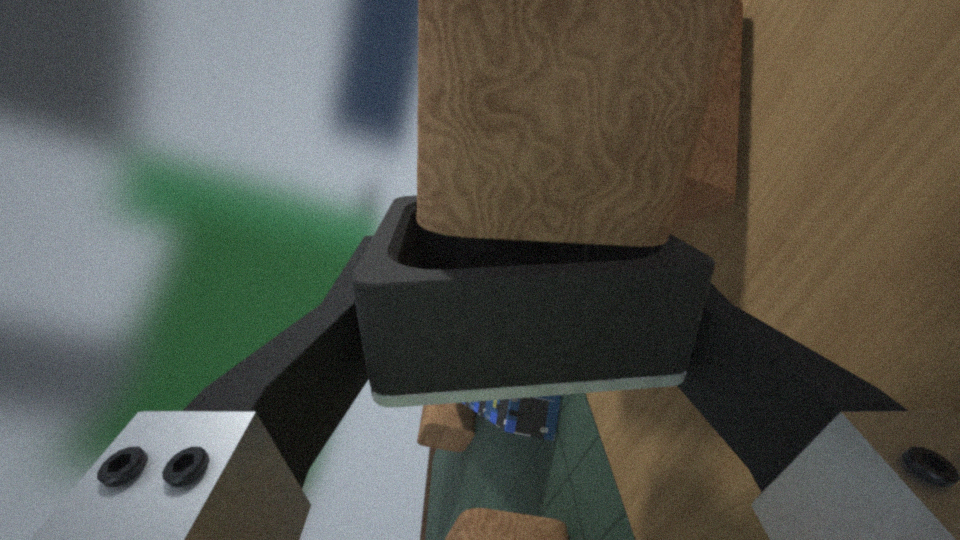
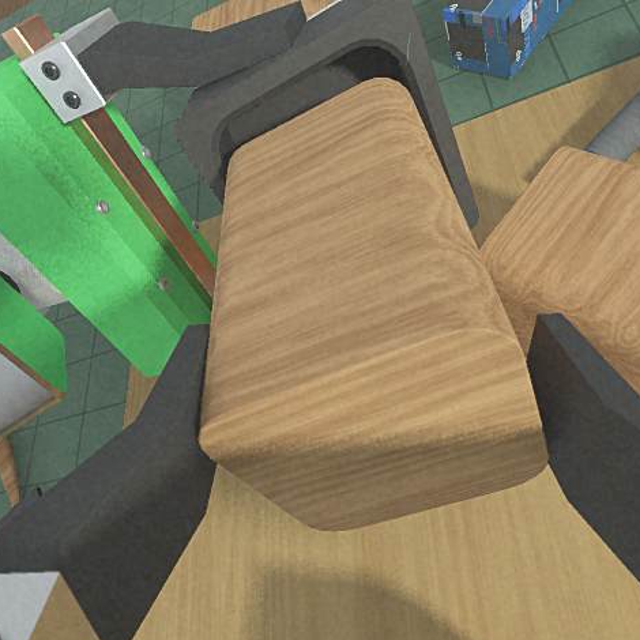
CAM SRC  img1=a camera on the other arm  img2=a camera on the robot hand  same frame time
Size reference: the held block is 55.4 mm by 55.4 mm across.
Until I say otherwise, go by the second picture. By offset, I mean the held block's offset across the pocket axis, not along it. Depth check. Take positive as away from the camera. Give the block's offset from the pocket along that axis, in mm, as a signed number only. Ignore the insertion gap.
+4.1

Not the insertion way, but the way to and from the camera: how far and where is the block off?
4.1 mm too far from the camera

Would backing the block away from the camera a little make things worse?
Yes

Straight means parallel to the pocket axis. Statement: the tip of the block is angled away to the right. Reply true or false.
false

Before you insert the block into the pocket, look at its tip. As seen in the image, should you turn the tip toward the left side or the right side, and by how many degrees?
The right side, 2 degrees

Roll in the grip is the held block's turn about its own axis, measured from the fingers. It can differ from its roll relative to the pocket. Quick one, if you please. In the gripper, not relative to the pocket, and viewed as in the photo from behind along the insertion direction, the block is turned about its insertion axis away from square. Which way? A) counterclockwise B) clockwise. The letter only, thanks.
A

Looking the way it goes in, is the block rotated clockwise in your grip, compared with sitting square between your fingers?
No

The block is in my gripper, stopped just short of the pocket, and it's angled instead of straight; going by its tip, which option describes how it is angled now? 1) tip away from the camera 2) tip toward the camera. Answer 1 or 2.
2

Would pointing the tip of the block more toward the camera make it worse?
Yes

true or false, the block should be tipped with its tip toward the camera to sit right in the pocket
false

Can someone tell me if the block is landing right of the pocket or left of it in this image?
It's landing right of it.
